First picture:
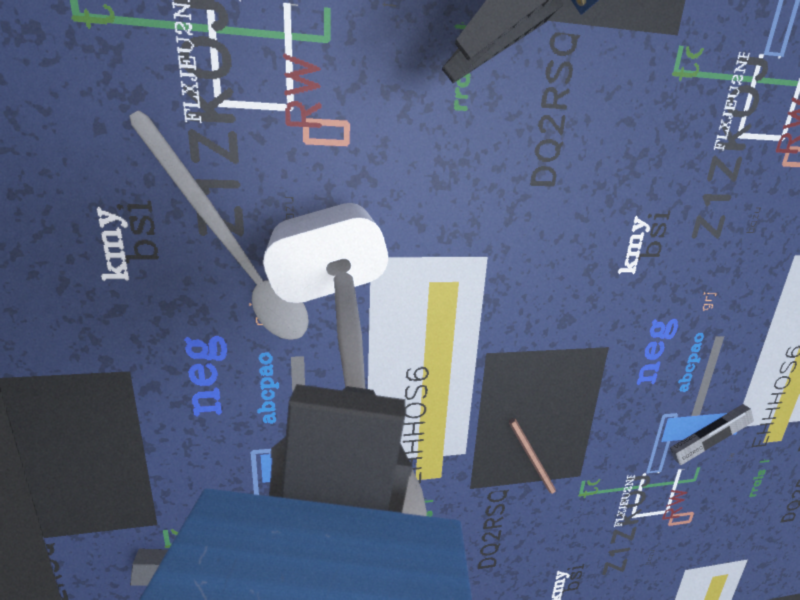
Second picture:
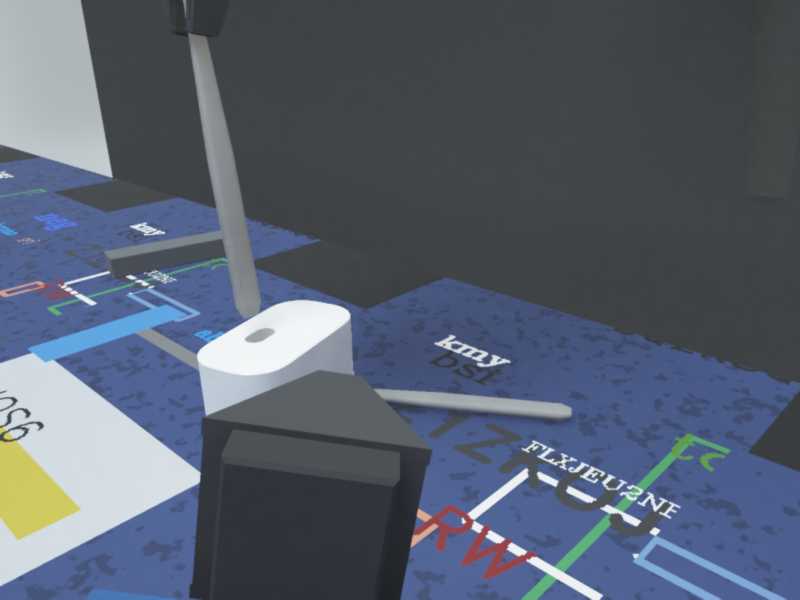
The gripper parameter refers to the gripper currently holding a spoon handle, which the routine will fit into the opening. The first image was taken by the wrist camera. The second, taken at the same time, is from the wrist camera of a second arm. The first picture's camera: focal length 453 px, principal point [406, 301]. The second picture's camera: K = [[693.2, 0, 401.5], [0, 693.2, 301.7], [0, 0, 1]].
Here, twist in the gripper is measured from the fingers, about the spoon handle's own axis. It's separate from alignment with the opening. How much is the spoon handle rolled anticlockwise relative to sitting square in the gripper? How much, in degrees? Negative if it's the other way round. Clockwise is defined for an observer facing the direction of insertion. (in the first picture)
8
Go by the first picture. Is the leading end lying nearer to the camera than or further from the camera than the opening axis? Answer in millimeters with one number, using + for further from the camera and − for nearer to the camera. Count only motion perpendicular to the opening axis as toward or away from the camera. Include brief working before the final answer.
The first picture: leading end at [343, 274], opening at [338, 267]
The second picture: leading end at [250, 316], opening at [260, 335]
Let g be the gap along the axis, d the offset away from the first picture's camera, and s the offset to the right in the first picture
s ≈ 1.2 mm
In the first picture it looks 4.0 mm out along the axis: 0.28 g + 0.96 d - 0.01 s = 4.0
In the second picture it looks 6.8 mm out along the axis: 0.91 g + 0.29 d - 0.3 s = 6.8
Solving: g = 7.2 mm, d = 2.1 mm
Answer: 2.1
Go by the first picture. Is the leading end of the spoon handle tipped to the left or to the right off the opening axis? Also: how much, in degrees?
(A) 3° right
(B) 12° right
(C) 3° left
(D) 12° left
A
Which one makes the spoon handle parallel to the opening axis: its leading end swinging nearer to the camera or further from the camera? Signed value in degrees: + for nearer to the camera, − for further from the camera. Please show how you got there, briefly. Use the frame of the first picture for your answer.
If it were straight, the spoon handle would be seen about 17° from end-on
It's seen about 27° from end-on
Its back end leans 27 - 17 = 10° further from the camera, so its leading end points nearer to the camera
Answer: -10
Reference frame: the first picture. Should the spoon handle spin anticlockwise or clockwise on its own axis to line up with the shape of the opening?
anticlockwise
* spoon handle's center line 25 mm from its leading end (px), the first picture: [345, 301]
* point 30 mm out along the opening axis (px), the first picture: [343, 286]
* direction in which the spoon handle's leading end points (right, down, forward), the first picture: [-0.17, -0.50, 0.85]
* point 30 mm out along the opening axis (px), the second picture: [251, 251]
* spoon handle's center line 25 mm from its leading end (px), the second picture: [236, 243]
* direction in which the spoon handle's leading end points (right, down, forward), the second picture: [0.13, 0.96, 0.25]
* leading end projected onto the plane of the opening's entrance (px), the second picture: [253, 335]
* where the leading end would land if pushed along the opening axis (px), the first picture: [342, 270]
